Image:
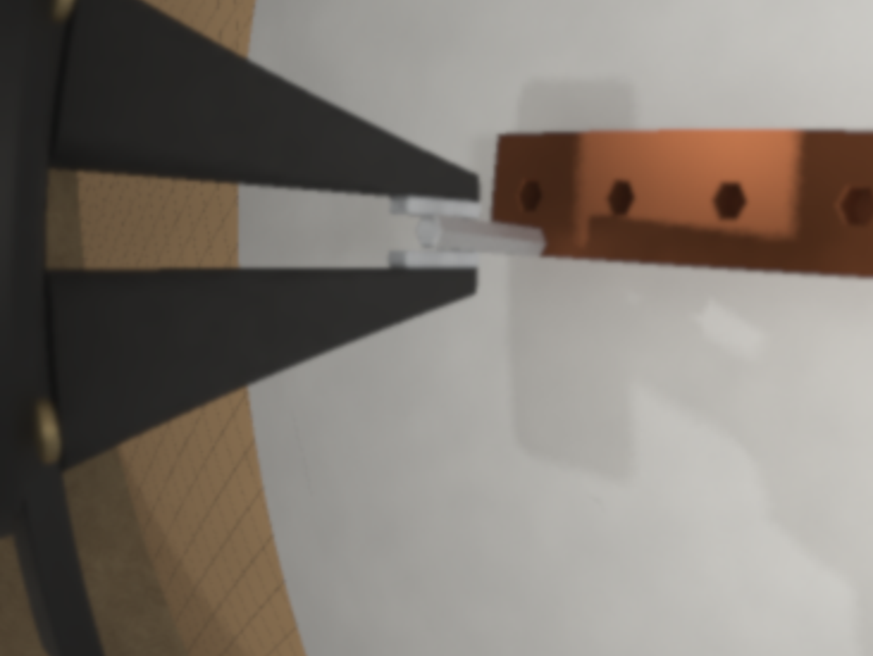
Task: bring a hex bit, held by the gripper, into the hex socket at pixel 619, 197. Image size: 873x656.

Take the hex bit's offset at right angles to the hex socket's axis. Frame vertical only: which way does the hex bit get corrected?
Toward the top

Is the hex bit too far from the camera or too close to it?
Too far from the camera, by 20 mm.

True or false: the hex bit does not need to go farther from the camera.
True

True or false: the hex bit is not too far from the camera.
False

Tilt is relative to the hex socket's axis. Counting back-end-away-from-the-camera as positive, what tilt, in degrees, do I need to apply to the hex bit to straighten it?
12 degrees

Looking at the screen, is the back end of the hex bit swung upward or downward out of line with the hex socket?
upward
